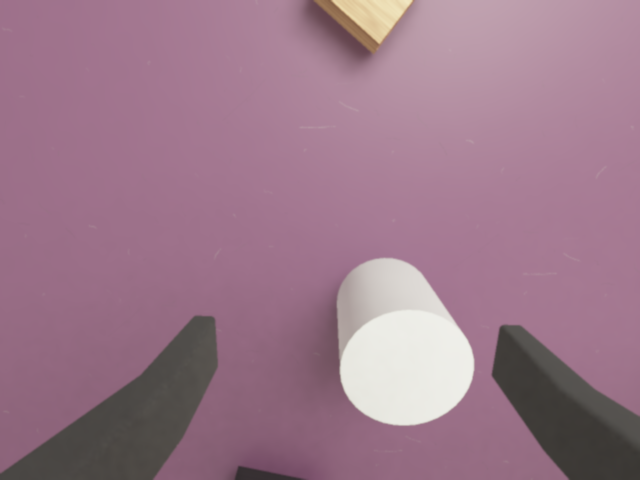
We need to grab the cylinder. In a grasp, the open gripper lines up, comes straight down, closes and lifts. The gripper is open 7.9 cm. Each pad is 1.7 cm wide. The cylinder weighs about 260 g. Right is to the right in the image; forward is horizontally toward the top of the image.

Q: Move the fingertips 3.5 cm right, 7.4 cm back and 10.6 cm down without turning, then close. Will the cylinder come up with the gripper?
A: Yes.
